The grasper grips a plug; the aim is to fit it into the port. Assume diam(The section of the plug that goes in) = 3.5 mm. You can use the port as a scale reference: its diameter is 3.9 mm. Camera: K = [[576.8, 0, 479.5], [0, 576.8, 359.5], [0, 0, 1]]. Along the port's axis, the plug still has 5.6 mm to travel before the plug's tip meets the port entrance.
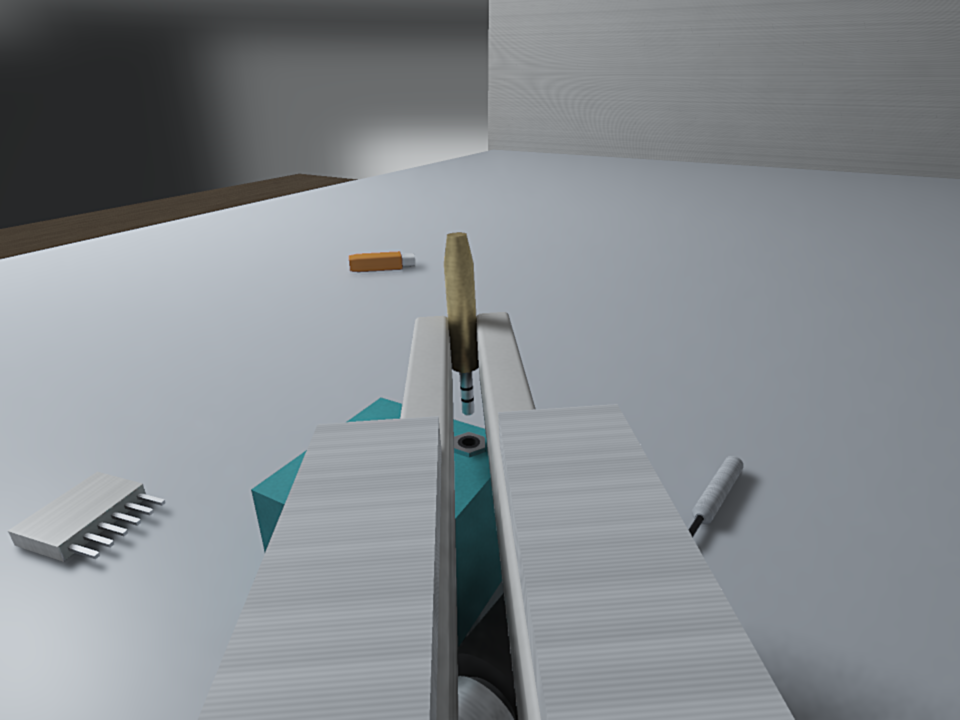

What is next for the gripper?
Swing the plug's back end 2.9° right and 2.2° to the near side, pivoting on its tip. Shift the plug 5.5 mm to the near side. Then push it straight in.

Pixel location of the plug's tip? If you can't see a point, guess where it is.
(468, 413)

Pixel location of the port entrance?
(468, 442)

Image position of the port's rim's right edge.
(476, 441)

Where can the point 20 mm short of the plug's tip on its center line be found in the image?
(463, 345)

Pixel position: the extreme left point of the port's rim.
(461, 442)

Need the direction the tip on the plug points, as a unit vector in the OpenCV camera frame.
[0.05, 0.91, 0.41]

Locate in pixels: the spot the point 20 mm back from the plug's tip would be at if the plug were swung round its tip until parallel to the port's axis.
(467, 346)

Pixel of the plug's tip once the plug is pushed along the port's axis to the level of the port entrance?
(468, 430)
